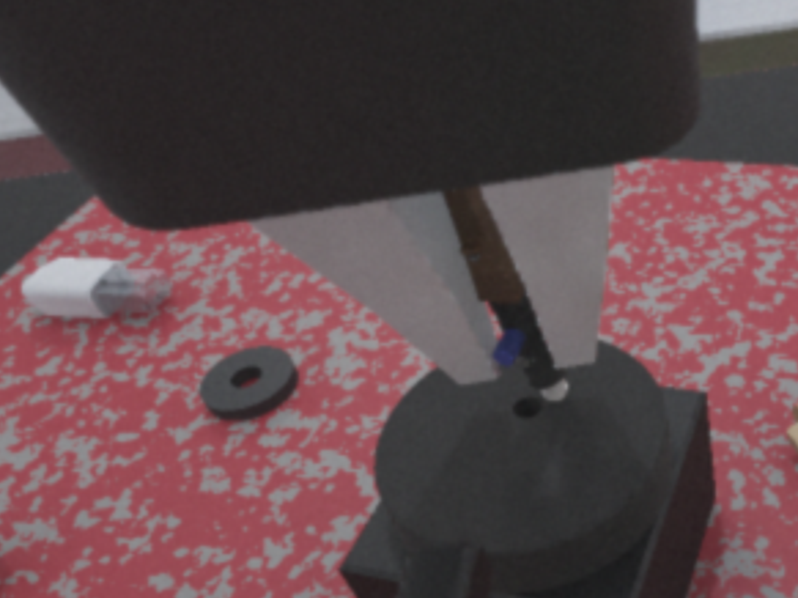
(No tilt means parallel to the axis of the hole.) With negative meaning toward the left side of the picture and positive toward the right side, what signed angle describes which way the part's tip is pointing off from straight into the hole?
+8°

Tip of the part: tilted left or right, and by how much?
Right by 8°

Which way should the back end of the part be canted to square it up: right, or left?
It should be canted right.

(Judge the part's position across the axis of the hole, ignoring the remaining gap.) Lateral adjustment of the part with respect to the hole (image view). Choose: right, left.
Left
